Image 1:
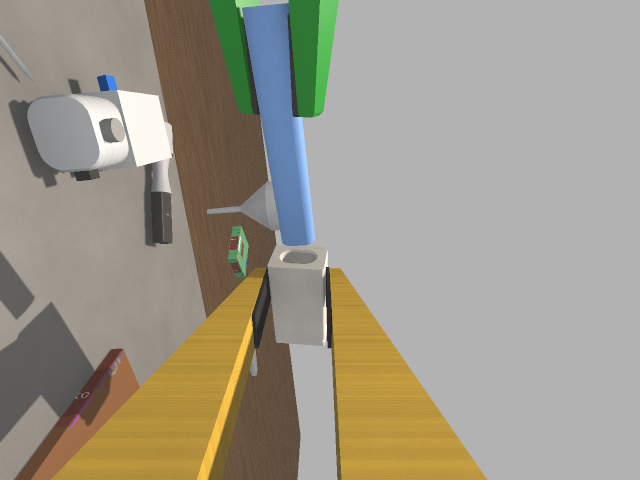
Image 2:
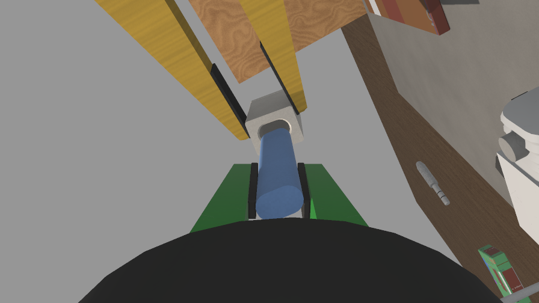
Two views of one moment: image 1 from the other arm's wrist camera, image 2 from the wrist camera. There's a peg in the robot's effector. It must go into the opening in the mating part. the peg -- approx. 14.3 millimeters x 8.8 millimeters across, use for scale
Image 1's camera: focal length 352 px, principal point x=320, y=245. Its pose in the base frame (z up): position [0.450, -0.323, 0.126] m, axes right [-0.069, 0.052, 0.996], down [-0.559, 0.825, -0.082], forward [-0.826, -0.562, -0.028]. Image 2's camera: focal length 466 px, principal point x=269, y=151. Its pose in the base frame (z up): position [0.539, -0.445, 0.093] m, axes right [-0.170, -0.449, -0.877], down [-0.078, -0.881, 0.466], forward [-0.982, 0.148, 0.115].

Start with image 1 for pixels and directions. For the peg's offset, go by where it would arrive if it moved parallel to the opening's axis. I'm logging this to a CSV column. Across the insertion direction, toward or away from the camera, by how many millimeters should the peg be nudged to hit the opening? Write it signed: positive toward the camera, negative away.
1.8

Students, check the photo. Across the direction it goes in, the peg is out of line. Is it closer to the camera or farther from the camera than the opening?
Farther

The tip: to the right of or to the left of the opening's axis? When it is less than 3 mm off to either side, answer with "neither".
neither

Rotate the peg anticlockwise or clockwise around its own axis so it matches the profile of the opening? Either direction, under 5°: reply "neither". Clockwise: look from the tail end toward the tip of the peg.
neither

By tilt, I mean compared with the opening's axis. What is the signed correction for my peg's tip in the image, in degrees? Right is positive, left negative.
-4°

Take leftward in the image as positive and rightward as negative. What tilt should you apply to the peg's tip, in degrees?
4°

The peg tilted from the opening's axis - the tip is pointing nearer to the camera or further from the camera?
Further

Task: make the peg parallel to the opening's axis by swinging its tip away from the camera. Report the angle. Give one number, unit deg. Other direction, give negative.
-4

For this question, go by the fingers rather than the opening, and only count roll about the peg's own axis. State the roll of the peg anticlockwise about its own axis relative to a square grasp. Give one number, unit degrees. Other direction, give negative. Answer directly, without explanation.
23
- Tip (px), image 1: x=298, y=239
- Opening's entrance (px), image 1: x=298, y=256
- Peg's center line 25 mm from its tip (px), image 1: x=291, y=186
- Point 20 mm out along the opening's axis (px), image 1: x=296, y=214
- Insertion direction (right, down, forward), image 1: [0.02, 0.86, 0.51]
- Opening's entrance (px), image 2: x=274, y=131
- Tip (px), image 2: x=275, y=139
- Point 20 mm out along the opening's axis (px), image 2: x=273, y=145
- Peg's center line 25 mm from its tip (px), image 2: x=276, y=153
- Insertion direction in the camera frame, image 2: [0.02, -0.33, 0.94]
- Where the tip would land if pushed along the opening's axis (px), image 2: x=275, y=135
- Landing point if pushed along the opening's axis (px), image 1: x=299, y=254
